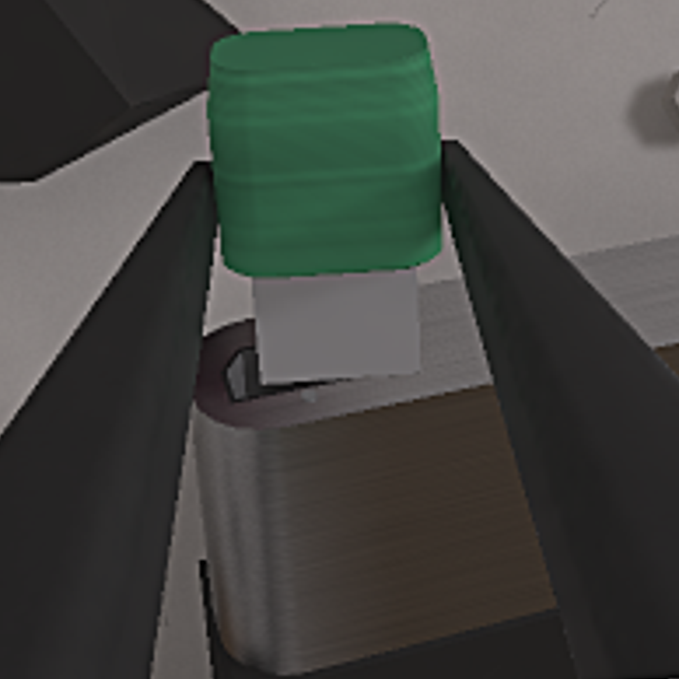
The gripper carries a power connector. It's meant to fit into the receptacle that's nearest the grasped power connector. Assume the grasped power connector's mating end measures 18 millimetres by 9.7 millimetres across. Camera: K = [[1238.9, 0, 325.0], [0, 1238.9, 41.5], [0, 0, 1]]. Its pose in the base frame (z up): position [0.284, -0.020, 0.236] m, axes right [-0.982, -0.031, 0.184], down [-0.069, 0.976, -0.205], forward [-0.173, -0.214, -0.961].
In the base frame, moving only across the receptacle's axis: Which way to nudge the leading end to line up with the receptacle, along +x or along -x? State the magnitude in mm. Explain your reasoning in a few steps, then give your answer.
Move right ≈ -5.5 mm, along [-0.98, -0.11, 0.17]
Move farther from the camera ≈ 19.9 mm, along [-0.09, -0.53, -0.84]
x: -5.5 × -0.98 + 19.9 × -0.09 = 3.6 mm
Answer: 3.6 mm +x

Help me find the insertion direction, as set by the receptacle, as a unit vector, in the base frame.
[-0.18, 0.84, -0.51]

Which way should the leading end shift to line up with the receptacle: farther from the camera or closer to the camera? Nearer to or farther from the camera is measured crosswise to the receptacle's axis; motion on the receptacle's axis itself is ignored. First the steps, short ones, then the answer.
Leading end at (339, 355), receptacle at (295, 363)
Gap along the axis ≈ 14.4 mm
Pushed straight in, it lands at (346, 456)
Its miss has a component of 97.2 px closer to the camera
Scale that way ≈ 4.89 px/mm
Offset = 97.2 / 4.89 = 19.9 mm
Answer: Farther

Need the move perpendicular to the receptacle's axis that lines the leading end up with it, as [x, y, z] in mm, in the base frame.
[3.6, -10.0, -17.7]

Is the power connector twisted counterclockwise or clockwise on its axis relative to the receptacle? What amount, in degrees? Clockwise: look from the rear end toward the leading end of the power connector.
13° clockwise

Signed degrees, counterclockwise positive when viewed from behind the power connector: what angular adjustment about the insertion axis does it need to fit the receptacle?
+13

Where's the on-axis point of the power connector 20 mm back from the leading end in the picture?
(329, 201)

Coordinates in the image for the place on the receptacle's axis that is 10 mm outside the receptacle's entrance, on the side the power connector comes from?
(290, 298)

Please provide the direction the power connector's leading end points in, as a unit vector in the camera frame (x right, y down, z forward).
[0.06, 0.94, 0.35]

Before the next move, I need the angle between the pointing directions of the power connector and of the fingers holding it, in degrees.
85

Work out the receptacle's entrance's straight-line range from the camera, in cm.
17.2 cm

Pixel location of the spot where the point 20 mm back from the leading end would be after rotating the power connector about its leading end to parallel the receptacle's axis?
(329, 201)
